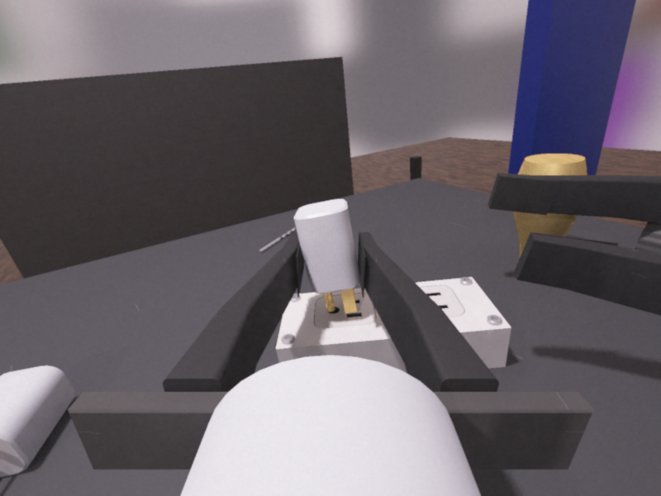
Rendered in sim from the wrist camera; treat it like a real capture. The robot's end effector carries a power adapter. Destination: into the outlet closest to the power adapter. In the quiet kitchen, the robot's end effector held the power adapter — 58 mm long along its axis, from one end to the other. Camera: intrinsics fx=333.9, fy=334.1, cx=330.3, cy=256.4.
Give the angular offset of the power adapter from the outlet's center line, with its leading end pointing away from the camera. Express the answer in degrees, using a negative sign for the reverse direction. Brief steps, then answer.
Leading end at [341, 308]
50 mm back along its center line: [323, 222]
If it were straight, that would be at [331, 224]
The difference has a component of 3.9 px away from the camera
At about 0.69 px/mm, that's 3.9 / 0.69 = 5.7 mm
Its upper end leans asin(5.7 / 50) = 7° that way, so its leading end points toward the camera
=> -7
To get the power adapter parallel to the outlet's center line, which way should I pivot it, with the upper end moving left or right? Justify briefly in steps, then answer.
Leading end at [341, 308]
50 mm back along its center line: [323, 222]
If it were straight, that would be at [331, 224]
The difference has a component of 7.7 px left
At about 2.0 px/mm, that's 7.7 / 2.0 = 3.8 mm
Its upper end leans asin(3.8 / 50) = 4° that way, so its leading end points right
=> Right
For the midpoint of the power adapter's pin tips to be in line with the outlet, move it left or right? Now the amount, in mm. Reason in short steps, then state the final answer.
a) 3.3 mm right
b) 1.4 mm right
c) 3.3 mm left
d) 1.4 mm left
Leading end at [341, 308], outlet at [344, 309]
Gap along the axis ≈ 0.9 mm
Pushed straight in, it lands at [341, 309]
Its miss has a component of 2.5 px left
Scale that way ≈ 1.79 px/mm
Offset = 2.5 / 1.79 = 1.4 mm
=> b
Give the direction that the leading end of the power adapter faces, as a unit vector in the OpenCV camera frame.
[0.19, 0.93, 0.32]
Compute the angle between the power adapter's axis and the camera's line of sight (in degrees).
62
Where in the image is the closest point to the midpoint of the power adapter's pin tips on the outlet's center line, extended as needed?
[344, 307]
